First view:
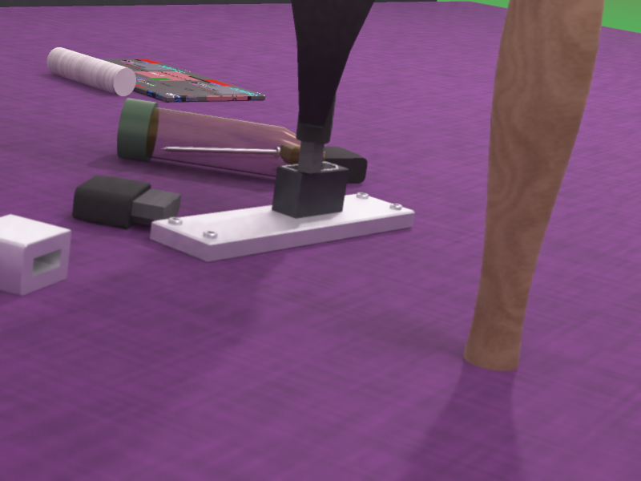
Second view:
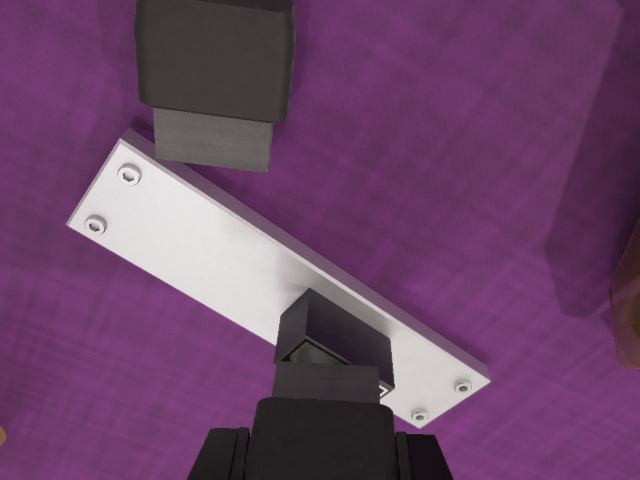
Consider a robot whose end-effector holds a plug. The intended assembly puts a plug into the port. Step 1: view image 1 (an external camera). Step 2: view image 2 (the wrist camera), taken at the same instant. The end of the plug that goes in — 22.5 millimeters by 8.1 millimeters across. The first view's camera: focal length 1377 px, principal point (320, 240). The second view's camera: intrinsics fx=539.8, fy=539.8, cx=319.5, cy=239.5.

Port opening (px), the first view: (313, 167)
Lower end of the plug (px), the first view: (310, 166)
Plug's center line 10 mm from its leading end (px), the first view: (313, 139)
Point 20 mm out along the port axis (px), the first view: (321, 113)
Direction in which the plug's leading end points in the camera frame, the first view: [-0.12, 0.95, 0.28]
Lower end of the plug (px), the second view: (327, 375)
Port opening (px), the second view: (335, 377)
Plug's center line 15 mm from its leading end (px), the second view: (323, 431)
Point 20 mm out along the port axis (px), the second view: (333, 456)
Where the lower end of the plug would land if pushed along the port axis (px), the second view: (327, 373)
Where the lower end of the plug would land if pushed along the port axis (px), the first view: (310, 167)
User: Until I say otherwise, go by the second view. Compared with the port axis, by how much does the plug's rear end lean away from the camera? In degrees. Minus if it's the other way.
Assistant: -1
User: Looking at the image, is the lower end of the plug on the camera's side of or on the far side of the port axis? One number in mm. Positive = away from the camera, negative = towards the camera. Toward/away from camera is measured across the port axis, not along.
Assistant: -1.2
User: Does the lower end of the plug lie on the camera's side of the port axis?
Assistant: Yes
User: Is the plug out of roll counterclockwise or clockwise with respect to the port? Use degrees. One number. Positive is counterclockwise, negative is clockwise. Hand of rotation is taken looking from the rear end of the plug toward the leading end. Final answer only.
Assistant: +38
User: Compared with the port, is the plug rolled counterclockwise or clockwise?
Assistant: Counterclockwise
